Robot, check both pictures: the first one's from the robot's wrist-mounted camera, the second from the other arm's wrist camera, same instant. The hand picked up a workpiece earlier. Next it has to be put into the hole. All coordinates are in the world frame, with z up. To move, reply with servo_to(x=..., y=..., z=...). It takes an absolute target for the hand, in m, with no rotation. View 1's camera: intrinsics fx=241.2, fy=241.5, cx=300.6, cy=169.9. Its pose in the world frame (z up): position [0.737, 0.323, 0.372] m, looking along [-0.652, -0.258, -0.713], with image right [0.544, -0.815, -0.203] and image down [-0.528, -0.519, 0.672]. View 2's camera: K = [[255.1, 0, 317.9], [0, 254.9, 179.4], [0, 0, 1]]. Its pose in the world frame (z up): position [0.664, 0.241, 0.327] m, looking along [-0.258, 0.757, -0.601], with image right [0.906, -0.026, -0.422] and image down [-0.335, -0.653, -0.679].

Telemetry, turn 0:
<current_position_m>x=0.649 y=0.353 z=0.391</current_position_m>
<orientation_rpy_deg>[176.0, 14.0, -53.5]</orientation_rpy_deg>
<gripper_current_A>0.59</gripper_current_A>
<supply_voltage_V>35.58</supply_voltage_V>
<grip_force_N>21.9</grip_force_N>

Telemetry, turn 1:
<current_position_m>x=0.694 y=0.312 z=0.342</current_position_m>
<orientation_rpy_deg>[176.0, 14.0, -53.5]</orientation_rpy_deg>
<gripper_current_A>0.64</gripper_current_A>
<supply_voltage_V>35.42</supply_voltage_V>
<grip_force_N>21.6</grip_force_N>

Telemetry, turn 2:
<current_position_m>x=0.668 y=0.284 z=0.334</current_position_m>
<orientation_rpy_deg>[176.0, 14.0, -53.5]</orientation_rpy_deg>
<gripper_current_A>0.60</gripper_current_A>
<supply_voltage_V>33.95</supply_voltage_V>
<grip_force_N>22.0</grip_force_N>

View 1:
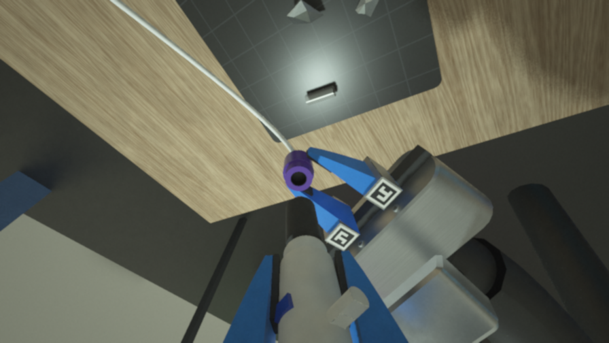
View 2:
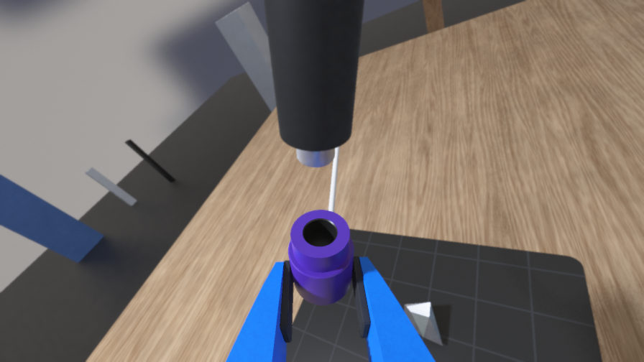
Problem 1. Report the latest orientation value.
[176.0, 14.0, -53.5]
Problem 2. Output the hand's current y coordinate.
0.284
